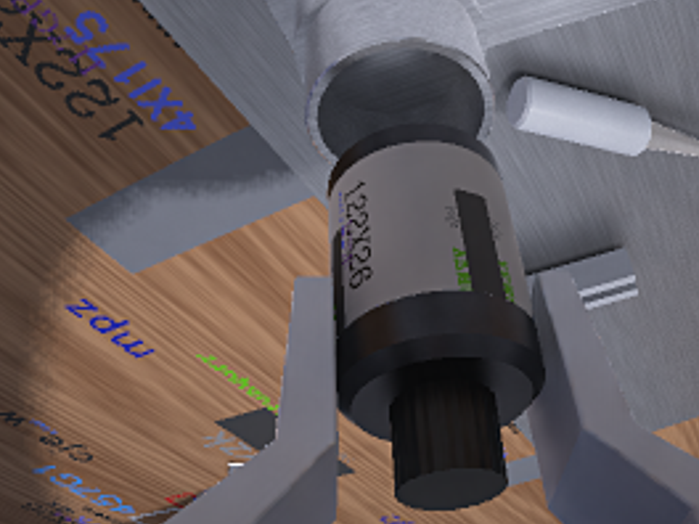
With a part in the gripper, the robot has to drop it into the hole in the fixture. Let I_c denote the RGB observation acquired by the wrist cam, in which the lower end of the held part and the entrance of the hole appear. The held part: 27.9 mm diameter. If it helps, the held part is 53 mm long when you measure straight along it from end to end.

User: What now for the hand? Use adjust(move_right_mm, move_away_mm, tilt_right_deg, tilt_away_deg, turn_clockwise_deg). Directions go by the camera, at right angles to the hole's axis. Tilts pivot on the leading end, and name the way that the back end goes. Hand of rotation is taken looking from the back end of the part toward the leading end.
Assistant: adjust(-0.4, -0.1, 0, 0, 0)
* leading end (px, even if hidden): [413, 180]
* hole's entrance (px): [401, 117]
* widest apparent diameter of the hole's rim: 168 px
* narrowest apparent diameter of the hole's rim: 128 px
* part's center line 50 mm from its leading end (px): [449, 468]
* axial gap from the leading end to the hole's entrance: 1.58 cm
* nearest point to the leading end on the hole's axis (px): [410, 180]
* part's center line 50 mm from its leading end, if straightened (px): [448, 468]
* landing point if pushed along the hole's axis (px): [403, 117]
